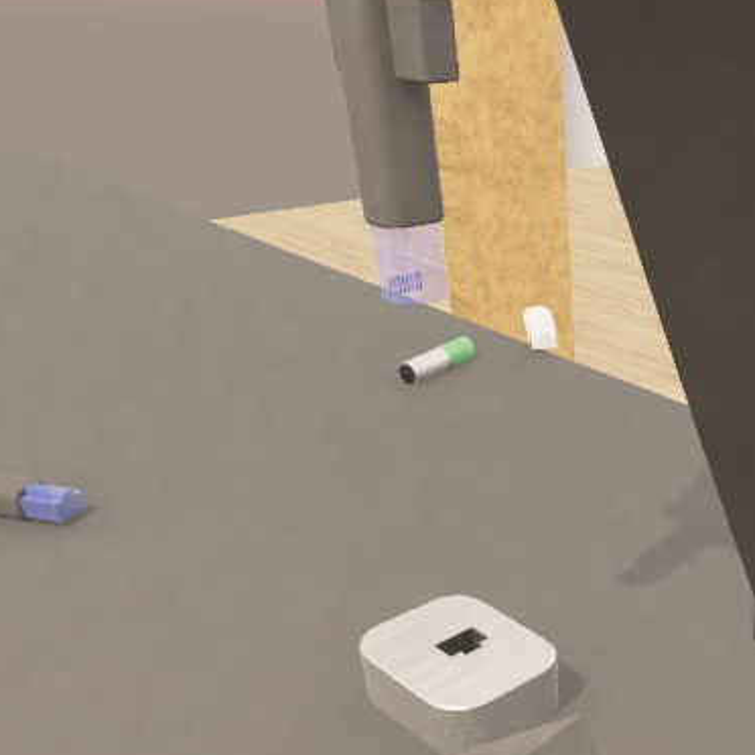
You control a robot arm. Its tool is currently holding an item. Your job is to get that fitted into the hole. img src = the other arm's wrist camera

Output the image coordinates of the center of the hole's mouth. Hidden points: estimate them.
(461, 641)

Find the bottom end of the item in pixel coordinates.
(415, 298)

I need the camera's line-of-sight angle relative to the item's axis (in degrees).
75°

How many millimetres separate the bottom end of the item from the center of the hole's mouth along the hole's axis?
87.4 mm

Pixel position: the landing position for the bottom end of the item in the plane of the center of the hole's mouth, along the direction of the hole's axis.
(462, 643)

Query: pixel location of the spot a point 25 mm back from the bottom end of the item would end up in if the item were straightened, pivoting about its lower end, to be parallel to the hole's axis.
(397, 165)

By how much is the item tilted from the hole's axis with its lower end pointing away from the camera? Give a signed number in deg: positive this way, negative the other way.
0

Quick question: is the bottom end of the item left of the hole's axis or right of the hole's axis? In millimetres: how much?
right, 0.4 mm

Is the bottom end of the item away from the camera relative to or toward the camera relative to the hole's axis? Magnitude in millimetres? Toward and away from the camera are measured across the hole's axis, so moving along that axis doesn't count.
toward, 0.7 mm
